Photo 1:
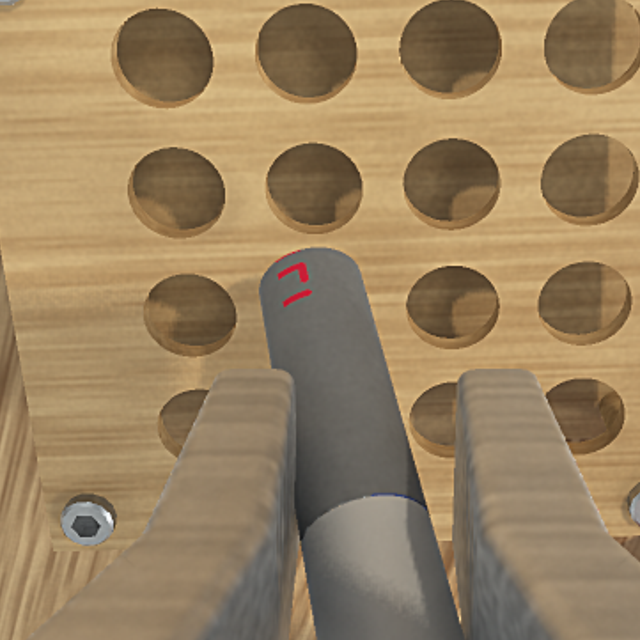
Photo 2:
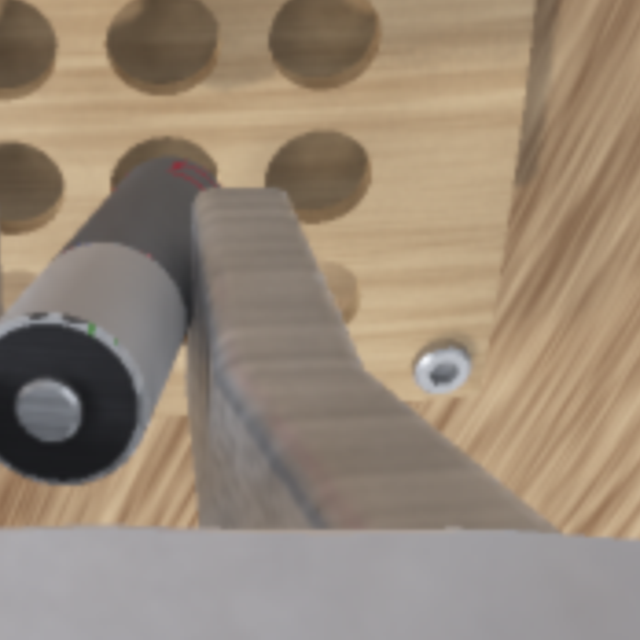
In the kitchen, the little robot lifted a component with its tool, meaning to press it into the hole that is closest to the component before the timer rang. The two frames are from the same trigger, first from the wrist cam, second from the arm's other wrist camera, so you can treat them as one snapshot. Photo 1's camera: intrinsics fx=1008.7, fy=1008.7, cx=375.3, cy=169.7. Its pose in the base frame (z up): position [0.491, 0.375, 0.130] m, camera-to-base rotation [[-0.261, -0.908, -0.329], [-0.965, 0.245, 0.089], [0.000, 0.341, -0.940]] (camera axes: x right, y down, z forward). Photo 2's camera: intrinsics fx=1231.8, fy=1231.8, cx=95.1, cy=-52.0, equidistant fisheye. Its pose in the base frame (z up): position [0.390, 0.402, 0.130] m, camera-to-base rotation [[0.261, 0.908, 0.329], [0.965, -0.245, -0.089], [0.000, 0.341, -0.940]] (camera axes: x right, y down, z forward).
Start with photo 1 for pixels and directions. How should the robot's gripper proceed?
Swing the component's tail end 14° left and 16° toward the camera, pivoting on its tip. Shift the component 1.1 mm left and 5.0 mm toward the camera. Then push it straight in.
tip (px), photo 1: (310,283)
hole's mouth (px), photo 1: (314,189)
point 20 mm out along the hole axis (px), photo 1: (301,265)
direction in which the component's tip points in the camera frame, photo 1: [-0.21, -0.60, 0.77]
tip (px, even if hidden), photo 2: (171,213)
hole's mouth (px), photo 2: (165,184)
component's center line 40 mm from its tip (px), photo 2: (68,378)
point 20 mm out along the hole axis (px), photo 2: (176,303)
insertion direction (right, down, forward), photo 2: [0.00, -0.34, 0.94]
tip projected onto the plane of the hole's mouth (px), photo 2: (163,140)
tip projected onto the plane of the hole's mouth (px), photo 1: (317,230)
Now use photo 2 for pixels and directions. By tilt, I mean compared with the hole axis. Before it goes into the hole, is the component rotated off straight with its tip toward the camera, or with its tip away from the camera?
It's rotated with its tip away from the camera.
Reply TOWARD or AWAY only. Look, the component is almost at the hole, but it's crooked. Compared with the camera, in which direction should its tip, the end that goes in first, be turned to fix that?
TOWARD
